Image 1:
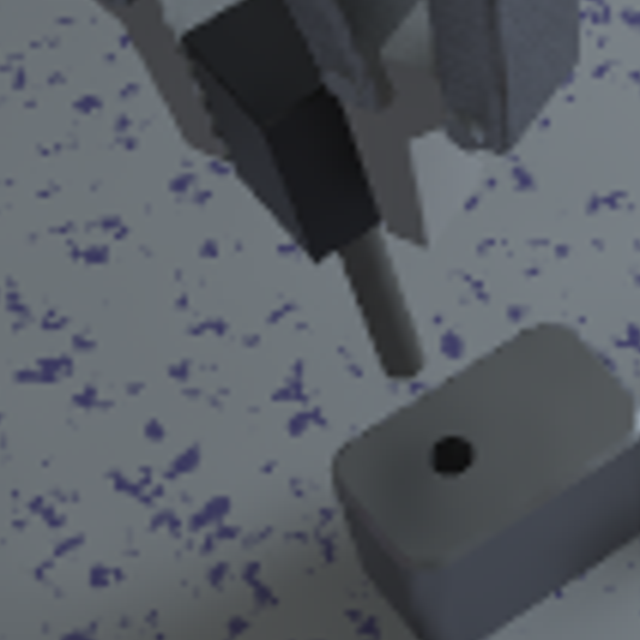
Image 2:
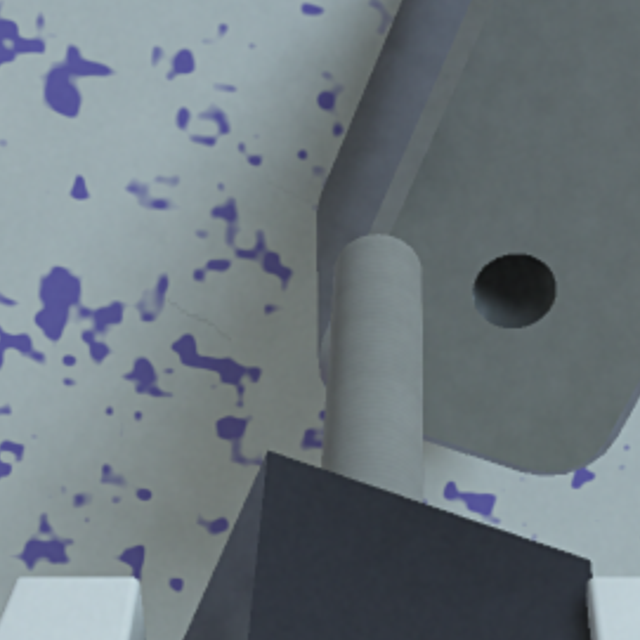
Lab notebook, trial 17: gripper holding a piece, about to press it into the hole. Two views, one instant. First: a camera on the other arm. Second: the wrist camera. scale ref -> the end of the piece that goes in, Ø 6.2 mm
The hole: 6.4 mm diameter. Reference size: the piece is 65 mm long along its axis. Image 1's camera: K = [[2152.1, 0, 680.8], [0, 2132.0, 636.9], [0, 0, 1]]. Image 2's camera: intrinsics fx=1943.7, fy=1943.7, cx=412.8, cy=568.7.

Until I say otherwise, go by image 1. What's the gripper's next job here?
Swing the piece's back end 3° to the right, pivoting on its tip. Move the piece 3 mm to the right and 12 mm toward the viewer. Then guide it straight in.
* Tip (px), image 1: [403, 362]
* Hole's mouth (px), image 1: [451, 456]
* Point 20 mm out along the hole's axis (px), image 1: [431, 376]
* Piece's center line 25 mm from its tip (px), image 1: [363, 252]
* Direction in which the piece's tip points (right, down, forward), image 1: [0.09, 0.45, 0.89]
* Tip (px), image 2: [377, 273]
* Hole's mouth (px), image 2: [514, 291]
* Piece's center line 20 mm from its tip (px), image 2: [373, 430]
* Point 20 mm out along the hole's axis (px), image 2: [540, 432]
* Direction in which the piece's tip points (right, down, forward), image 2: [0.00, -0.61, 0.79]
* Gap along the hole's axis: 8 mm
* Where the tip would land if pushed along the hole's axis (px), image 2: [374, 222]
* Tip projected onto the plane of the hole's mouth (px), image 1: [412, 394]
